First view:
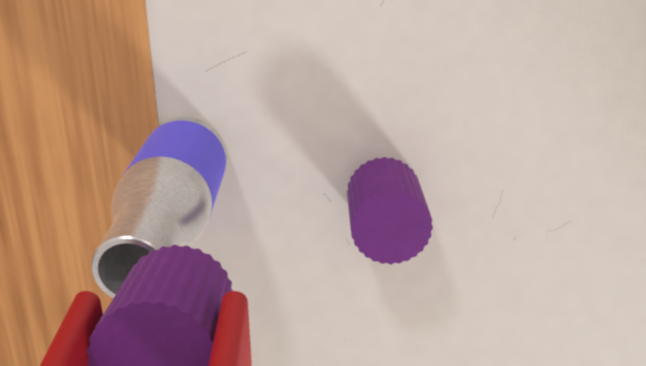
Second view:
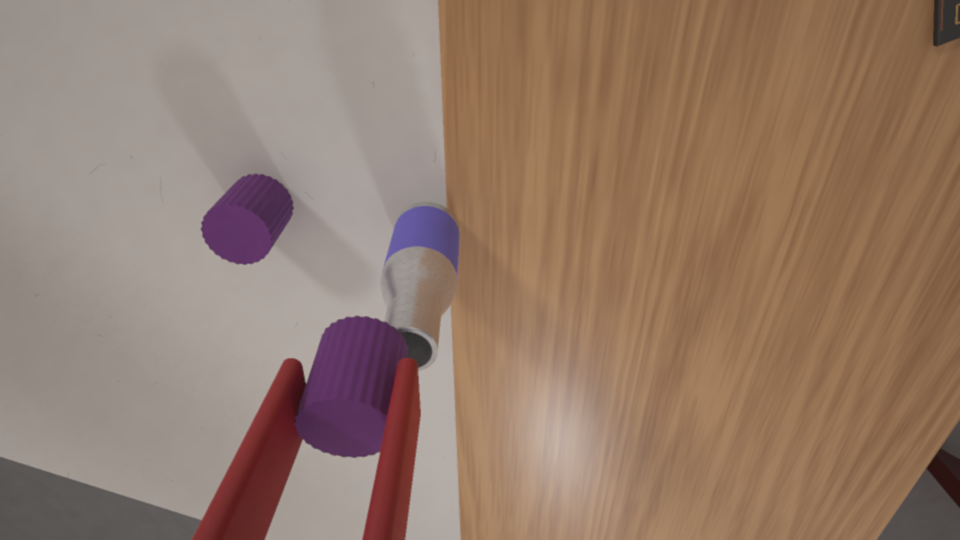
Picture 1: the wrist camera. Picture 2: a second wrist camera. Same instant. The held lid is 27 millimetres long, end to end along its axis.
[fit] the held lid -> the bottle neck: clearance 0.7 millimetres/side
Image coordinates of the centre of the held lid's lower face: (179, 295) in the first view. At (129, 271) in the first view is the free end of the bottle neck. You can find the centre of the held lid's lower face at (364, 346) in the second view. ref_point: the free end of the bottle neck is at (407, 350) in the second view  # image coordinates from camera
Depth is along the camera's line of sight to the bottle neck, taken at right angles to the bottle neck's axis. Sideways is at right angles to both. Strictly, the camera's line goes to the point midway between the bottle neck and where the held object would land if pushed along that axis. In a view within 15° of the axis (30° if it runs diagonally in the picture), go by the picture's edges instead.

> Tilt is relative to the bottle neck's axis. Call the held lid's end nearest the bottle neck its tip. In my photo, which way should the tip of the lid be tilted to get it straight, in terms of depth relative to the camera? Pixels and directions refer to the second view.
Away from the camera

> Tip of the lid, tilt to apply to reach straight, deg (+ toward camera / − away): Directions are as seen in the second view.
-6.3°

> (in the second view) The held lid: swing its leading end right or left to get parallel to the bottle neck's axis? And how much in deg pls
right, 1.3°

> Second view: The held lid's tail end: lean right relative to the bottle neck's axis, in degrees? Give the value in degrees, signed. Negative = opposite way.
1.3

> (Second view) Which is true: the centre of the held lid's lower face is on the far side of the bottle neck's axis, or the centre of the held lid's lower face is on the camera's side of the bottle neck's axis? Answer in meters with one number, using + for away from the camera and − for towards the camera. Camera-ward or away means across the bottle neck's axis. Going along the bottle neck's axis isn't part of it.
-0.0013

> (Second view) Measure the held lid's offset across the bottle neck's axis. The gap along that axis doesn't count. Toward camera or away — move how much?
1.3 mm away from the camera.

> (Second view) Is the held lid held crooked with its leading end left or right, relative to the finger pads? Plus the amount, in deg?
right, 0.6°

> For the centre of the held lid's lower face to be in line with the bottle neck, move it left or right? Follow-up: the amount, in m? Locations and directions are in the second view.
right, 0.0123 m

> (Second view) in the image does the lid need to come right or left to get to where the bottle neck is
right

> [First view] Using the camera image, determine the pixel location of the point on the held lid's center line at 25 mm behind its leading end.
(155, 353)

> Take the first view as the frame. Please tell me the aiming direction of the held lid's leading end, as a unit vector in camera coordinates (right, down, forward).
[-0.01, -0.28, 0.96]

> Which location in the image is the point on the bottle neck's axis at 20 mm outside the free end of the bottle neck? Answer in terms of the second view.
(399, 401)

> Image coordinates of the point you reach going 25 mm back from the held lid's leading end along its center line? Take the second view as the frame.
(347, 421)

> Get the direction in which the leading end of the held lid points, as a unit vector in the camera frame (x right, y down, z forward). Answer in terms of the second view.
[0.01, -0.63, 0.78]

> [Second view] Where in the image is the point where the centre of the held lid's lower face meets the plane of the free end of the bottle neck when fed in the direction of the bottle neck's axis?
(366, 339)

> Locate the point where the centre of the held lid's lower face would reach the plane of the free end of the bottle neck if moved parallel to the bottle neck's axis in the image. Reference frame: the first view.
(182, 287)

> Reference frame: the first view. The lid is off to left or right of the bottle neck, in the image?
Right

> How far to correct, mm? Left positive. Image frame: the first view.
12.4 mm
